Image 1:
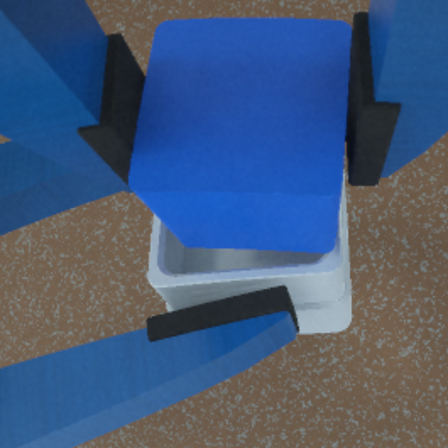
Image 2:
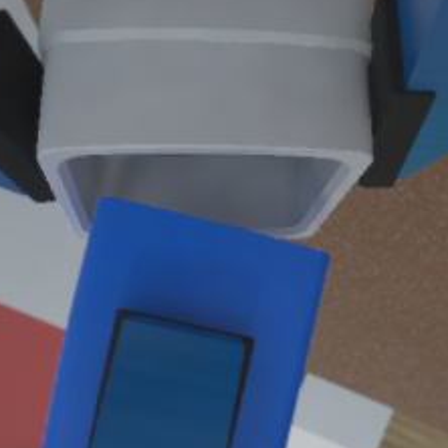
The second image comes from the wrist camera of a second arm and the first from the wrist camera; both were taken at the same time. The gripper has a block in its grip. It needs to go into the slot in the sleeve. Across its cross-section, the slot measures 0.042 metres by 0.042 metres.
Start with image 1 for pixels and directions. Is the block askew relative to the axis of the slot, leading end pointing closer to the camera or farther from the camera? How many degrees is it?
14° farther
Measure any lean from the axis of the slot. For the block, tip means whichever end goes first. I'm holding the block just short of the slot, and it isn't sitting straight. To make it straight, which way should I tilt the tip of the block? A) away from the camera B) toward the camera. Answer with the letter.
B
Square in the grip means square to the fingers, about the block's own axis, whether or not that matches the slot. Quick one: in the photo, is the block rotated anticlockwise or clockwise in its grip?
It's rotated clockwise in its grip.
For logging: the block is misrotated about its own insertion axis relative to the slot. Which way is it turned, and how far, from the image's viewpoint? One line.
clockwise 6 degrees
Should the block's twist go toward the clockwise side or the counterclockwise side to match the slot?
counterclockwise
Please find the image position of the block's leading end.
(262, 177)
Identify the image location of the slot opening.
(243, 194)
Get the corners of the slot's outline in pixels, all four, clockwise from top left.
(173, 143), (321, 126), (326, 260), (160, 273)
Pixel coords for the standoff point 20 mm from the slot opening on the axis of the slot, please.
(226, 150)
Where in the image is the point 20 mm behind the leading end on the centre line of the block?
(254, 145)
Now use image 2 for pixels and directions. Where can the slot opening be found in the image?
(199, 201)
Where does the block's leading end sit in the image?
(202, 242)
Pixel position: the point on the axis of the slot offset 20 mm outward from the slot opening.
(199, 312)
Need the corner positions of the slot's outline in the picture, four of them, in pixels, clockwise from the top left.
(61, 159), (348, 162), (296, 234), (91, 235)
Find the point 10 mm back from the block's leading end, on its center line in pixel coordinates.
(189, 295)
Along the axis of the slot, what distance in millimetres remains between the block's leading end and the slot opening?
6 mm
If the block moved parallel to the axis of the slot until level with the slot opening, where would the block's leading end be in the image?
(202, 211)
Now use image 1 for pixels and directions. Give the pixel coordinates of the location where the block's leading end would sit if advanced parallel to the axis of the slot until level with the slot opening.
(266, 190)
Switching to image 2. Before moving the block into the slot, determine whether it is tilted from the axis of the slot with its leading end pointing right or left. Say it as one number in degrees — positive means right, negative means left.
14
